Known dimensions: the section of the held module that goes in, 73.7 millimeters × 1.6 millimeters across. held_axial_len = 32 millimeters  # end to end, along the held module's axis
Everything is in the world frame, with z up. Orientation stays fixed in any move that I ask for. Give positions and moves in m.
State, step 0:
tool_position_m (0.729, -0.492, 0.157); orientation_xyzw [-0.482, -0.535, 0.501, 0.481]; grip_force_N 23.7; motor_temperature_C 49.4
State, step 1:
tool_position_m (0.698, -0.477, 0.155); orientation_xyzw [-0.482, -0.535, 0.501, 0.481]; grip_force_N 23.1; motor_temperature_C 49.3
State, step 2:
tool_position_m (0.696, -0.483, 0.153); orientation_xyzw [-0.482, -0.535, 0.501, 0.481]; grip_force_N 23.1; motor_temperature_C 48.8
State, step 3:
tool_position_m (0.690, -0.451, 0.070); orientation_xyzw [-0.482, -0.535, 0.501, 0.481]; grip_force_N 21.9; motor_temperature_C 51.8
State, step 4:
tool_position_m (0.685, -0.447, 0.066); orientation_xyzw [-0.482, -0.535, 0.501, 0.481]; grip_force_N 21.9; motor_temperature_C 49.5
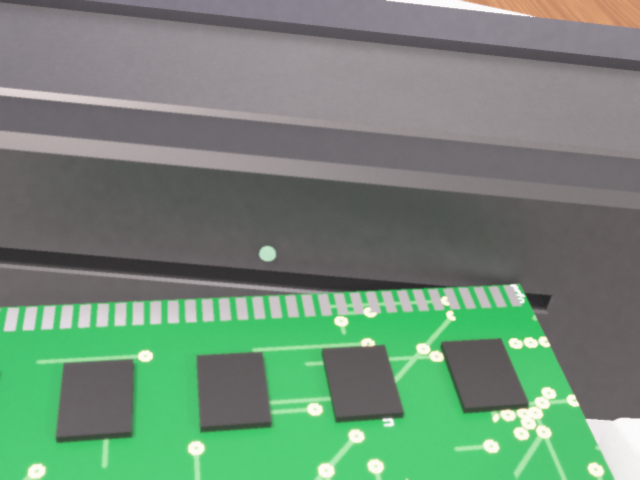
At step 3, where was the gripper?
(0.690, -0.451, 0.070)
